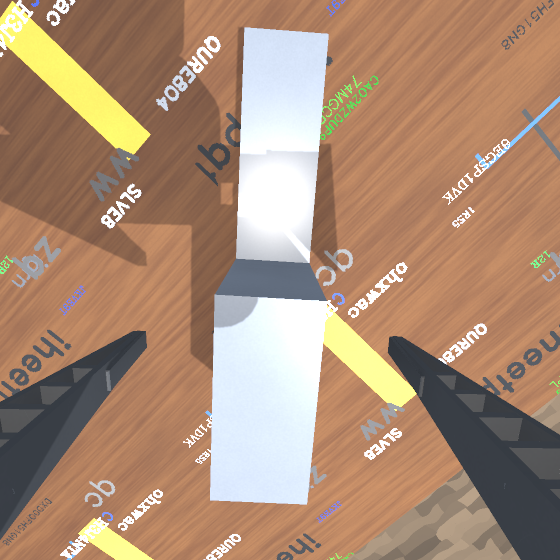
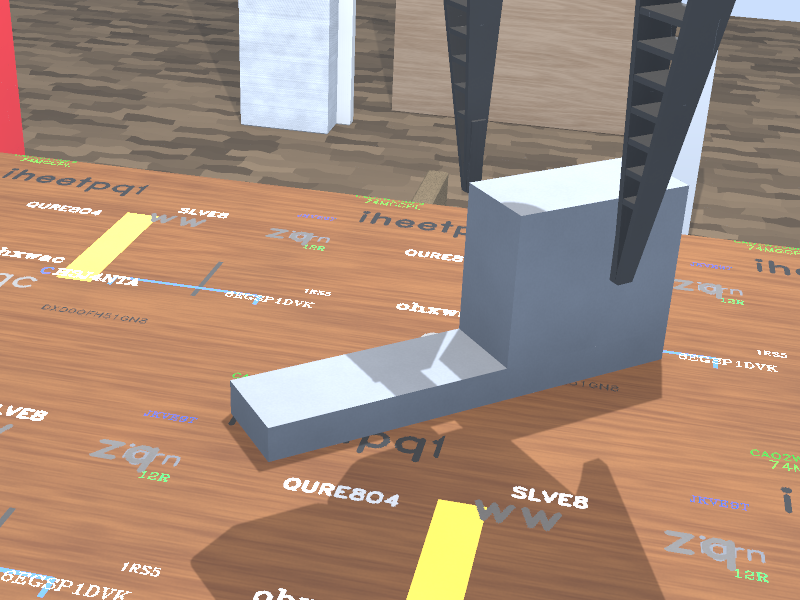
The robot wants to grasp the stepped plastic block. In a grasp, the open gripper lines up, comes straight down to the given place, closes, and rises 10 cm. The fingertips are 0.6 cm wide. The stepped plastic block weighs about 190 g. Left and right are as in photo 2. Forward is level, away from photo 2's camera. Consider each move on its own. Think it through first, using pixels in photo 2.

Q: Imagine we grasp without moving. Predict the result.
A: Open fingertips: (474, 192) and (616, 278)
Their height above the table: 5.6 cm
Way in: clear.
The fingers overlap it by 1.6 cm from their tips.
Width at the pads: 3.3 cm
Once gripped, the pads press on it head-on.
Weight: about 190 g
Center of mass: (533, 295), 0.1 cm horizontally from the middle of where it's gripped
The pads can hold that.
Answer: It's held firmly, and lifts cleanly.

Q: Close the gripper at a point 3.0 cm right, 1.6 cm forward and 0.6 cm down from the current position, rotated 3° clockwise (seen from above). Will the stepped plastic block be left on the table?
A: Open fingertips: (551, 193) and (688, 278)
Their height above the table: 5.0 cm
Way in: clear.
The fingers overlap it by 2.2 cm from their tips.
Width at the pads: 3.3 cm
Once gripped, the pads press on it head-on.
Weight: about 190 g
Center of mass: (533, 295), 3.4 cm horizontally from the middle of where it's gripped
The pads can hold that.
Answer: No

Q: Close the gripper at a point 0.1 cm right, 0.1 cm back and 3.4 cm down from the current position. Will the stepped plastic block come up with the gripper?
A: Open fingertips: (470, 273) and (606, 369)
Their height above the table: 2.2 cm
Way in: clear.
The fingers overlap it by 5.1 cm from their tips.
Width at the pads: 3.3 cm
Once gripped, the pads press on it head-on.
Weight: about 190 g
Center of mass: (533, 295), 0.1 cm horizontally from the middle of where it's gripped
The pads can hold that.
Answer: Yes

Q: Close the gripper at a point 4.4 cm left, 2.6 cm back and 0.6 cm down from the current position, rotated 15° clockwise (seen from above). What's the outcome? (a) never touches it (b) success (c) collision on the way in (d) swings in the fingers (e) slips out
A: Open fingertips: (385, 224) and (456, 330)
Their height above the table: 5.1 cm
Way in: clear.
Between the pads: nothing. They close 2.3 cm to the side of it.
Answer: a

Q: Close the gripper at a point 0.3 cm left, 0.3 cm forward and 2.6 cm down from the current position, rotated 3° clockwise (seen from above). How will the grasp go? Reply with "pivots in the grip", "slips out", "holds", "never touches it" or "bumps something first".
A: Open fingertips: (467, 249) and (591, 344)
Their height above the table: 3.0 cm
Way in: clear.
The fingers overlap it by 4.3 cm from their tips.
Width at the pads: 3.2 cm
Once gripped, the pads press on it head-on.
Weight: about 190 g
Center of mass: (533, 295), 0.1 cm horizontally from the middle of where it's gripped
The pads can hold that.
Answer: holds

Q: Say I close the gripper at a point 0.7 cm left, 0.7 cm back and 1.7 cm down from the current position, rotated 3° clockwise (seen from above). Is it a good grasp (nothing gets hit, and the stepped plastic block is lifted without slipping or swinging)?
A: Open fingertips: (459, 238) and (586, 335)
Their height above the table: 3.9 cm
Way in: clear.
The fingers overlap it by 3.3 cm from their tips.
Width at the pads: 3.3 cm
Once gripped, the pads press on it head-on.
Weight: about 190 g
Center of mass: (533, 295), 1.0 cm horizontally from the middle of where it's gripped
The pads can hold that.
Answer: Yes.

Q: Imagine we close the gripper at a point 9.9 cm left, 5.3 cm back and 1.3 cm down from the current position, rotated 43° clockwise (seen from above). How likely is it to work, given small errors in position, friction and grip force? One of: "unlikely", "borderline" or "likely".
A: Open fingertips: (201, 386) and (286, 267)
Their height above the table: 4.4 cm
Way in: clear.
Between the pads: nothing. They close 3.0 cm short of it.
Answer: unlikely

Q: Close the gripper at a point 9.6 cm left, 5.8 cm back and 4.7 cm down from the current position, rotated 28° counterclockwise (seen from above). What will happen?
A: Open fingertips: (160, 384) and (366, 463)
Their height above the table: 0.9 cm
Way in: clear.
The fingers overlap it by 0.5 cm from their tips.
They meet a corner or a slope.
That's too steep for friction to hold.
Answer: It slips out as the fingers close.
